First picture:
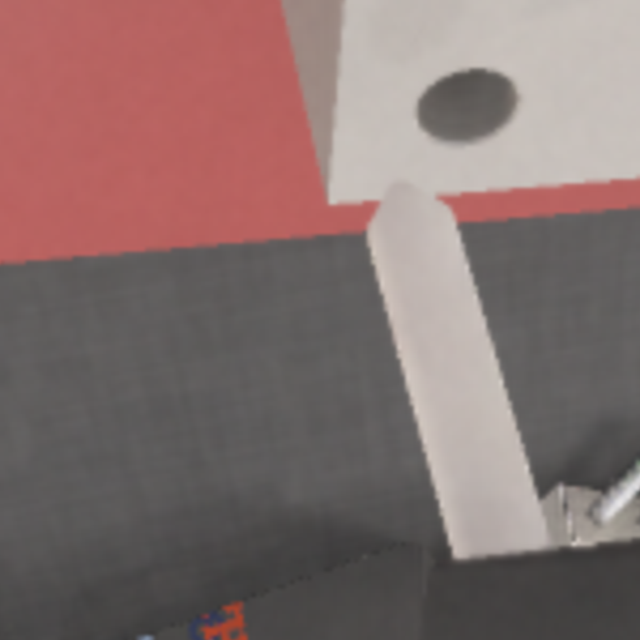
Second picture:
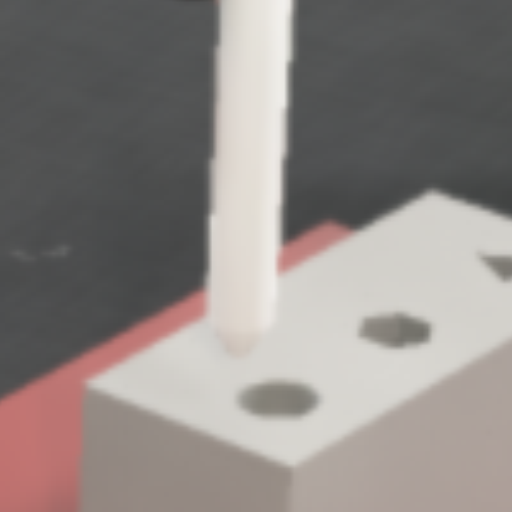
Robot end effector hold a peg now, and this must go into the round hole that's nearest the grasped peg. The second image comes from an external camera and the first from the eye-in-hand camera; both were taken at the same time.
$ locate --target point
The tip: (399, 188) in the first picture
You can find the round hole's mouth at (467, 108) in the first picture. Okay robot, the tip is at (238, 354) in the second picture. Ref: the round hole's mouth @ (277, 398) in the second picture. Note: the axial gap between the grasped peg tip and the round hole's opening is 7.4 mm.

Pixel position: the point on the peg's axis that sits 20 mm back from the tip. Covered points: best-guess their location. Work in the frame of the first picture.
(459, 399)
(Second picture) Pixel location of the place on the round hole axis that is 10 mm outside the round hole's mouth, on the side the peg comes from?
(283, 307)
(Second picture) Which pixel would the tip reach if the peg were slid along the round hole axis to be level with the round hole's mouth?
(234, 421)
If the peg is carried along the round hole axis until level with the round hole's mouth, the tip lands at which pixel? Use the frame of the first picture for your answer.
(381, 114)
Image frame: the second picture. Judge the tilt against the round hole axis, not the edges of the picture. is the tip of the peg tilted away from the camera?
no
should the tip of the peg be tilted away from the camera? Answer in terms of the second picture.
yes
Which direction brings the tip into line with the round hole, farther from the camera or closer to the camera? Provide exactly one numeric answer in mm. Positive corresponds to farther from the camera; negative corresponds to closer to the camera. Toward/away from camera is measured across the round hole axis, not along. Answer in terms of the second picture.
5
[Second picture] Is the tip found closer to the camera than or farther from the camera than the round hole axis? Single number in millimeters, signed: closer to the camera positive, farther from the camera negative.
5
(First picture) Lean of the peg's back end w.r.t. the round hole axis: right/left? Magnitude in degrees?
1 deg right
